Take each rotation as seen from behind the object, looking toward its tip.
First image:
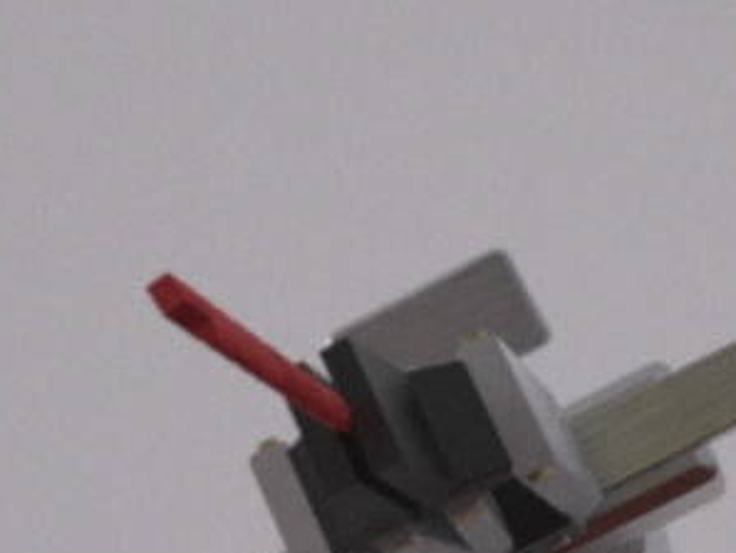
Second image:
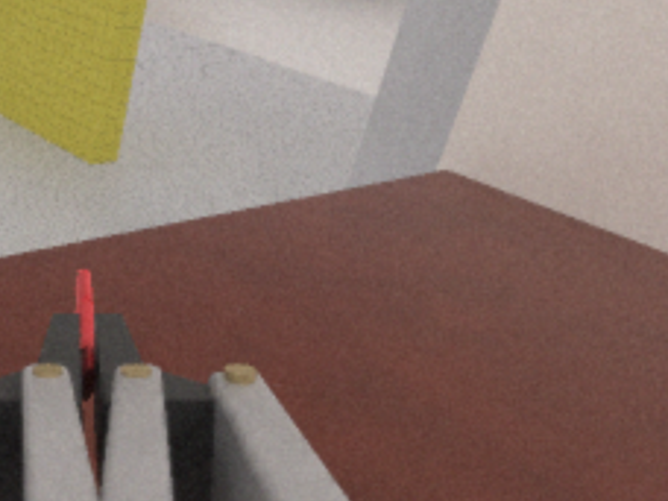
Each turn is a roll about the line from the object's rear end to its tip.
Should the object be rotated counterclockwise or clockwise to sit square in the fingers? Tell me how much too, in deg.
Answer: 9.0° counterclockwise
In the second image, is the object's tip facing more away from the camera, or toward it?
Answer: away
